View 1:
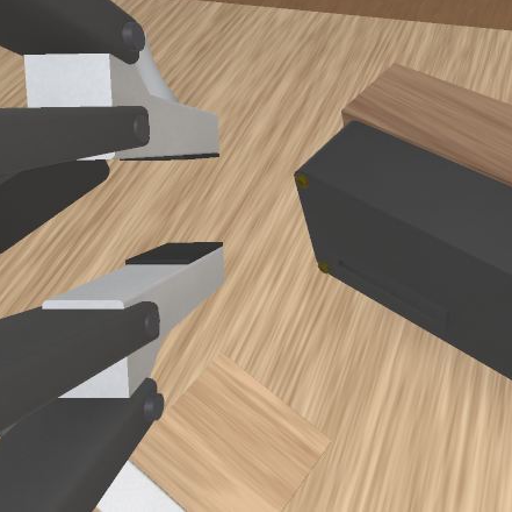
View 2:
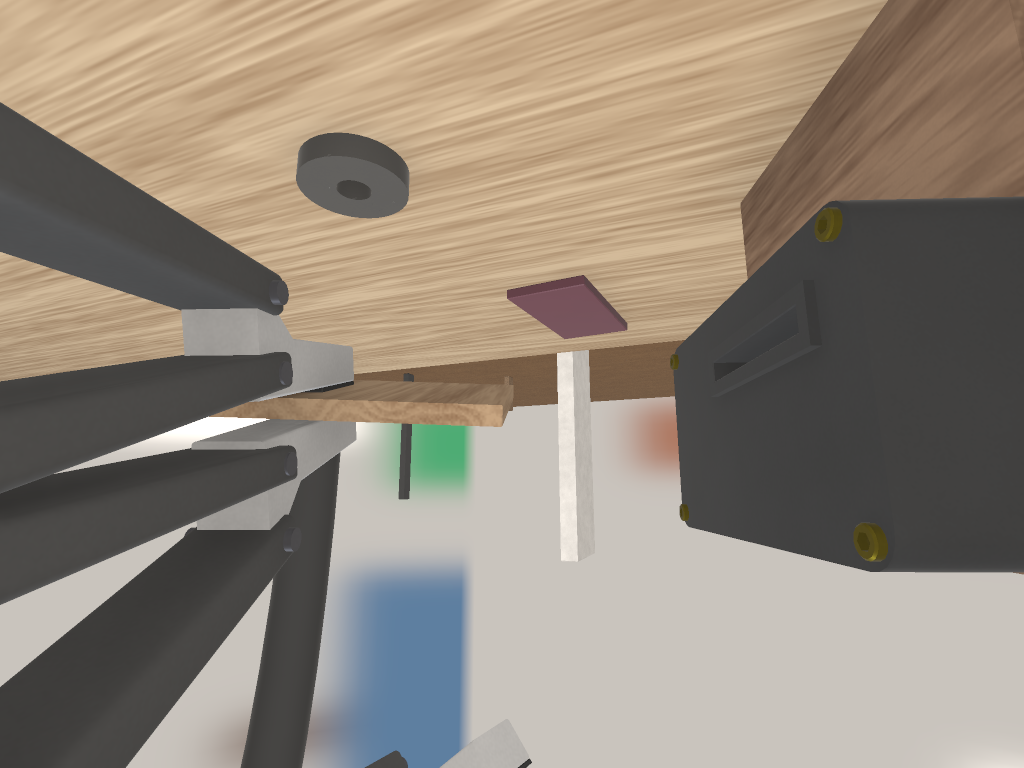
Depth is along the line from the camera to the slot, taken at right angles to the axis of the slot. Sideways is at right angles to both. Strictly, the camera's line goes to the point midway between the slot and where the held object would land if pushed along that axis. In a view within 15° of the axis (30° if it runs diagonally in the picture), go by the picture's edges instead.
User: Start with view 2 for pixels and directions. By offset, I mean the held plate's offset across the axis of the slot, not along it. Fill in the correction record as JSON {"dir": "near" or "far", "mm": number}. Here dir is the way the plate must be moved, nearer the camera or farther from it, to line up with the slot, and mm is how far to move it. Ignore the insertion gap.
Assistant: {"dir": "far", "mm": 5.0}
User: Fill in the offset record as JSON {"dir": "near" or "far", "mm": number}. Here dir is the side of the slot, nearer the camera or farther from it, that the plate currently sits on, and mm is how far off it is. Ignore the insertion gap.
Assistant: {"dir": "near", "mm": 5.0}
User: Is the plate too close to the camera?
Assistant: Yes.
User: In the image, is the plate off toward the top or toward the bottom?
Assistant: Bottom
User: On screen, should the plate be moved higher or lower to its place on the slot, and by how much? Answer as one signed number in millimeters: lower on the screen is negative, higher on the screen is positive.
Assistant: +13.3 mm
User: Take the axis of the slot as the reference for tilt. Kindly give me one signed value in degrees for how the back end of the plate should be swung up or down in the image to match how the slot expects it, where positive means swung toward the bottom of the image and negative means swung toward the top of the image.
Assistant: +2°
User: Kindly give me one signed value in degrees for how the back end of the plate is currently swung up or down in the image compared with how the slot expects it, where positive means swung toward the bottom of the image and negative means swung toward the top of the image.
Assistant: -2°
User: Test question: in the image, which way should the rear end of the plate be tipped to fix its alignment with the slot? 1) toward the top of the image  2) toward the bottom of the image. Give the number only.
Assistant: 2
